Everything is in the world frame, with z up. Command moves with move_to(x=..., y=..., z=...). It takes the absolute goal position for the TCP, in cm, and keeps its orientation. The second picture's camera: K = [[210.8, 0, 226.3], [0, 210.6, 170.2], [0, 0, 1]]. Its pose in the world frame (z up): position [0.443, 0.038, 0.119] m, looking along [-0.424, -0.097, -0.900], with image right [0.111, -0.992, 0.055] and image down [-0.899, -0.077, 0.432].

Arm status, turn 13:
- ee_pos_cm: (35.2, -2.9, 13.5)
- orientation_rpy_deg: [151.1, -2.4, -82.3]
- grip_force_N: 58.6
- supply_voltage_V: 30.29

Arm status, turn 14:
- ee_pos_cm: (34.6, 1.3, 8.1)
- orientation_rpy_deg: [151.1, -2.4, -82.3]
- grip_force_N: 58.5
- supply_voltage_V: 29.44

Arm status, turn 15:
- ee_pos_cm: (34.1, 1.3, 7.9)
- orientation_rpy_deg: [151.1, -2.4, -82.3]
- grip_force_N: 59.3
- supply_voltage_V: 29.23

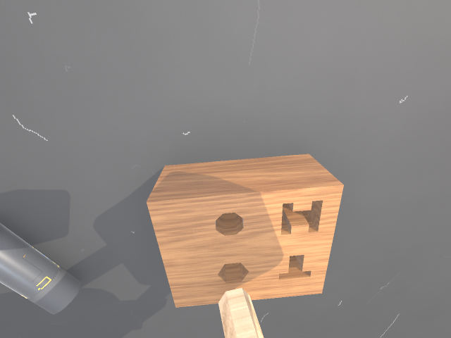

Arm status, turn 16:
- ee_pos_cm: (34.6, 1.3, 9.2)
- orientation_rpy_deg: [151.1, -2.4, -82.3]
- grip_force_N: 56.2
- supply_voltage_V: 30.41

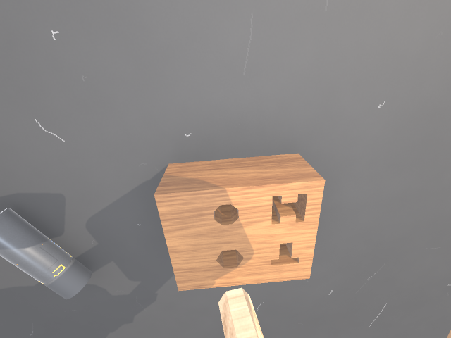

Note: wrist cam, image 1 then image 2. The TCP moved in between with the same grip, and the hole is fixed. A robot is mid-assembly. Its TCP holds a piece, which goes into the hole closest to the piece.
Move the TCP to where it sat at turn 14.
move_to(x=34.6, y=1.3, z=8.1)

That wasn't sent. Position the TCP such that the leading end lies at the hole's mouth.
move_to(x=34.9, y=1.4, z=7.1)
